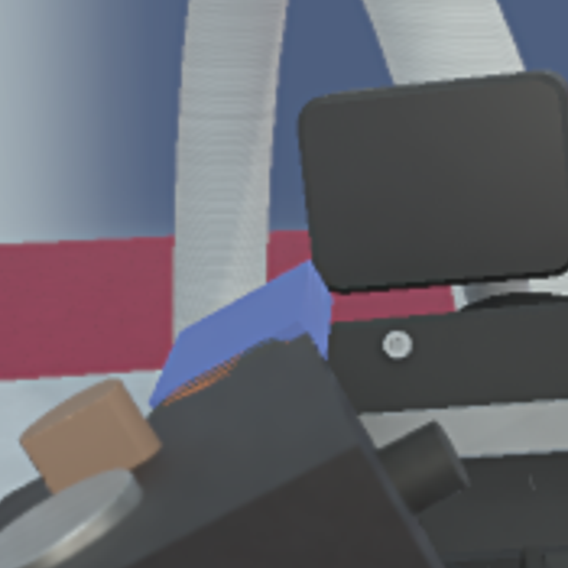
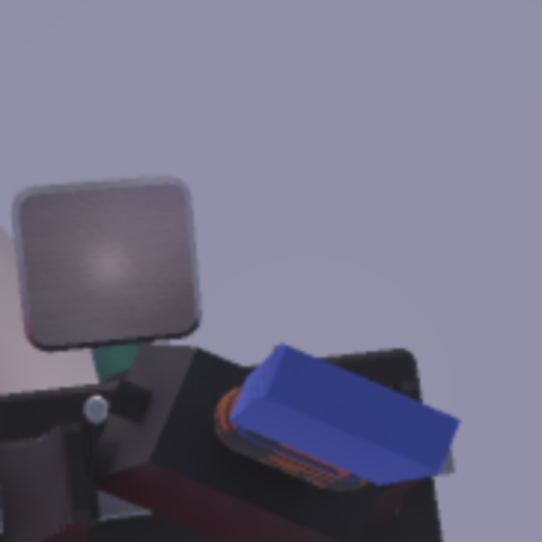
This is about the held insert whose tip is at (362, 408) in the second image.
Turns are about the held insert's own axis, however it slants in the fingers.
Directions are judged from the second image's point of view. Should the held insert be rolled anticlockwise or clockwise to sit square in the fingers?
Anticlockwise
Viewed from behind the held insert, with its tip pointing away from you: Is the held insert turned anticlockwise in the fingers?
Yes
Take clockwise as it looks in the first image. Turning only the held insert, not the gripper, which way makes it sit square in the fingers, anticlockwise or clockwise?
Clockwise
